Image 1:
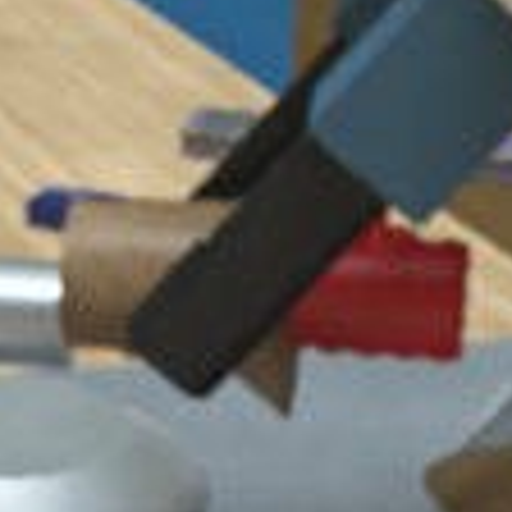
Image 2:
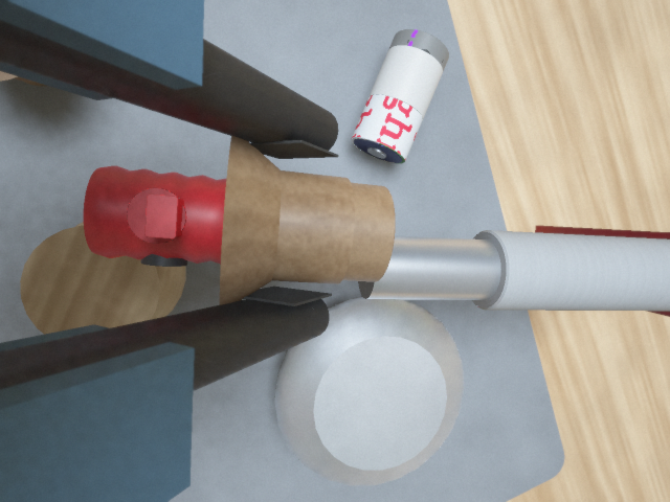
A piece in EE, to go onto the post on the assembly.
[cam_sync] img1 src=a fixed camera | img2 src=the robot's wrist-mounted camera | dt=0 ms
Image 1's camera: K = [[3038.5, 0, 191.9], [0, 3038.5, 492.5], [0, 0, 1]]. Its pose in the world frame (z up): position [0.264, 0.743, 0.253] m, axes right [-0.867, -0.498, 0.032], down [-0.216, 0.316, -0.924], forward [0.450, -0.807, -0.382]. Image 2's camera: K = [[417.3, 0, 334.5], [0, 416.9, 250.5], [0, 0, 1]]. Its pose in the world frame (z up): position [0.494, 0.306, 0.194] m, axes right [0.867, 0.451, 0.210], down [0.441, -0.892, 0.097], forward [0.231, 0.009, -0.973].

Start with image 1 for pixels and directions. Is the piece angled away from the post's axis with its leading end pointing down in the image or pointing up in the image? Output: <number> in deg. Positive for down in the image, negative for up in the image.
-1
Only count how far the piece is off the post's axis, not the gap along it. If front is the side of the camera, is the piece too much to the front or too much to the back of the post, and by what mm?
Too much to the front, 14 mm.
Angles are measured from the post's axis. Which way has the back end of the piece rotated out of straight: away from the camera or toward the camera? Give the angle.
Toward the camera, 2°
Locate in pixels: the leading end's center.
(70, 273)
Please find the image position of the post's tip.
(74, 316)
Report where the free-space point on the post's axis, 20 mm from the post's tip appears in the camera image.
(186, 323)
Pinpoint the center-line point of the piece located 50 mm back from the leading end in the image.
(358, 294)
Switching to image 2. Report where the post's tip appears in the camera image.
(365, 266)
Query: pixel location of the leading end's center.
(378, 234)
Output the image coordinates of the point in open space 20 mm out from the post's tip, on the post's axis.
(299, 264)
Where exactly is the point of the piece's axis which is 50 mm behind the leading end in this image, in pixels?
(182, 218)
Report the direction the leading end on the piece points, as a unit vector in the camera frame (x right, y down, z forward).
[0.97, 0.07, 0.22]
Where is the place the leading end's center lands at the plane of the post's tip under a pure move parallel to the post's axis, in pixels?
(380, 234)
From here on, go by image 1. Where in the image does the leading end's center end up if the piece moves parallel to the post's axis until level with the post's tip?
(67, 273)
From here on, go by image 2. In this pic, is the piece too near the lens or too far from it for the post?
Too near
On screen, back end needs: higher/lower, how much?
Lower, 2°
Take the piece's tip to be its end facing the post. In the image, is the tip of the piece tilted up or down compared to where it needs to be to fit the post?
down
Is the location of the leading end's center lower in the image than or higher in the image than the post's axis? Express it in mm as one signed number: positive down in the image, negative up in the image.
-9
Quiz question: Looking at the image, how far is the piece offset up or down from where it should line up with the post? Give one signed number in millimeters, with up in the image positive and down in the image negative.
+9 mm
